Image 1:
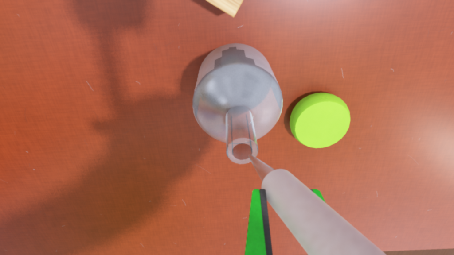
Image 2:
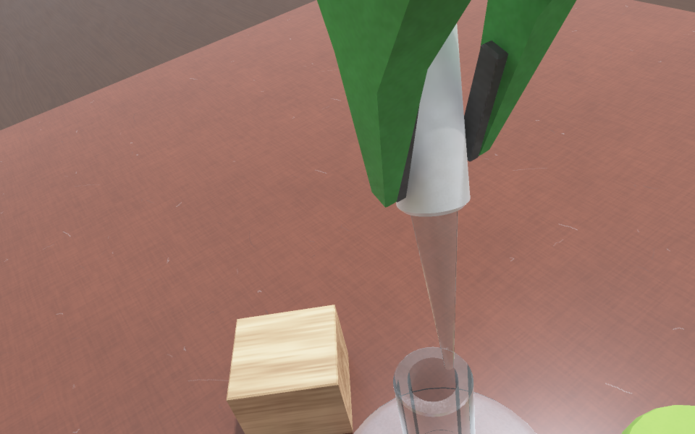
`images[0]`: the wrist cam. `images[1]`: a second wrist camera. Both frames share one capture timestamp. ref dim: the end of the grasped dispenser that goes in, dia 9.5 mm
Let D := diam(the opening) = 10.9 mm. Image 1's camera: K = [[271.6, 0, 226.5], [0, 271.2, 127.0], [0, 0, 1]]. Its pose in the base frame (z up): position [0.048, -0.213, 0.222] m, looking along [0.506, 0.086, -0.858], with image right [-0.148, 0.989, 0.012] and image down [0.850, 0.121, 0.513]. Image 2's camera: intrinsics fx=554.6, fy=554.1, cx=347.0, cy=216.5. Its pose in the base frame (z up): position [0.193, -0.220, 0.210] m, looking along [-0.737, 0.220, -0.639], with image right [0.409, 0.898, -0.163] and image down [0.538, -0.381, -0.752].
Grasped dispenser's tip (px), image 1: (249, 155)
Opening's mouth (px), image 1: (242, 151)
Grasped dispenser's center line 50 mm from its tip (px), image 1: (291, 200)
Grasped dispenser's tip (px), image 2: (449, 367)
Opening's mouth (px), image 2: (432, 379)
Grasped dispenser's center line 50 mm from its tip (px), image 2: (426, 139)
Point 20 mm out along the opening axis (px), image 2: (426, 320)
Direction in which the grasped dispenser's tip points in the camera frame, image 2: [0.14, 0.94, 0.32]
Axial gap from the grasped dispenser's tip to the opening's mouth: 2 mm
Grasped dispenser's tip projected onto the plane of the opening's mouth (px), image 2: (449, 372)
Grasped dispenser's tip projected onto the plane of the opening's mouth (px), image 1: (249, 153)
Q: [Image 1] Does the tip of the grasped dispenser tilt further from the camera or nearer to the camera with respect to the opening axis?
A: Further
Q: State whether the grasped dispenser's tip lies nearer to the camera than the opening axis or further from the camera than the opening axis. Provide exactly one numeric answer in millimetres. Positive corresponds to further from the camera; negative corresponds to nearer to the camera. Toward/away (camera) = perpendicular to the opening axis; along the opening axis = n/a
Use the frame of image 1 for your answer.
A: 2
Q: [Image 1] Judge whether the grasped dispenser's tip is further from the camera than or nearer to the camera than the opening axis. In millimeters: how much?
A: Further, 2 mm
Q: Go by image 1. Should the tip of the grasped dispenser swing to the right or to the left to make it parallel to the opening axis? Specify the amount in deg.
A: Right, 14.2°
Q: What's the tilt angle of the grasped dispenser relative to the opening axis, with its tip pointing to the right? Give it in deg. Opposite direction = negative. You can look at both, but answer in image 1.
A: -14.2
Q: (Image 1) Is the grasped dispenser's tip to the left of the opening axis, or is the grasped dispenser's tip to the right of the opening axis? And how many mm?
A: Right, 4 mm
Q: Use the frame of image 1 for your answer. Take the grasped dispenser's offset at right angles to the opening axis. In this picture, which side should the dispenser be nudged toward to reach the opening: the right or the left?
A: It should be nudged toward the left.
